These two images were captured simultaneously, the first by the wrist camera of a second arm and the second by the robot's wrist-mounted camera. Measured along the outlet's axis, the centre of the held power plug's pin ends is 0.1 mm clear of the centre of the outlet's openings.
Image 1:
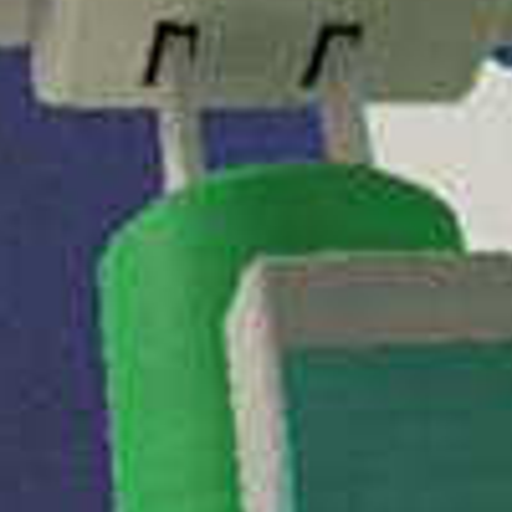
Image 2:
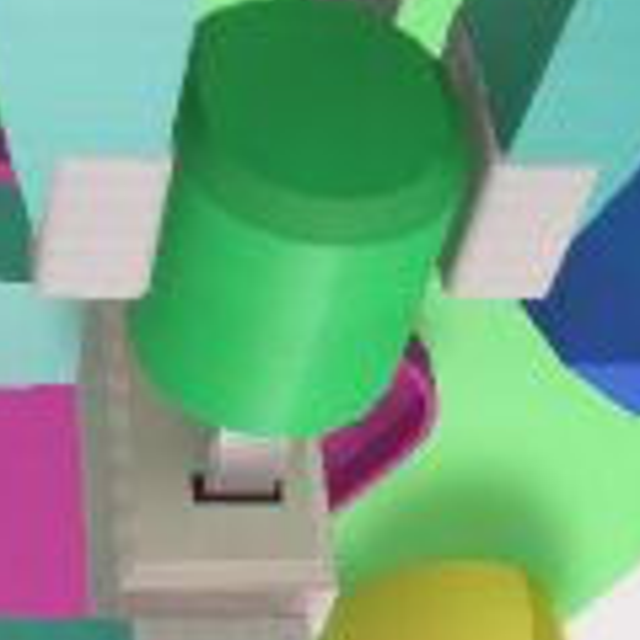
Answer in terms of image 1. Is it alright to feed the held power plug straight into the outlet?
Yes. It's lined up and straight, so push it straight in.
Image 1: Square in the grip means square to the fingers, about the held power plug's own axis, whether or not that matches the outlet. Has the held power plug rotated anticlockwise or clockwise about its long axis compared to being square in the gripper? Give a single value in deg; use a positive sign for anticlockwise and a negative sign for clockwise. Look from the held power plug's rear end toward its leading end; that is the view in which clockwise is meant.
0
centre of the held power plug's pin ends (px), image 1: [252, 56]
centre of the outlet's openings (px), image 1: [252, 55]
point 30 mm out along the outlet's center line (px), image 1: [301, 412]
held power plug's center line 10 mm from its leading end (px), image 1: [268, 167]
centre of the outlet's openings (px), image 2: [230, 430]
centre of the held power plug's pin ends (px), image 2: [230, 429]
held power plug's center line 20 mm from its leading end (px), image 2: [267, 297]
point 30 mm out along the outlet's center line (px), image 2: [288, 222]
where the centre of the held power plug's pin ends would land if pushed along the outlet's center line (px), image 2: [230, 430]
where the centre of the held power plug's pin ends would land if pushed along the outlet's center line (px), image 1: [252, 55]
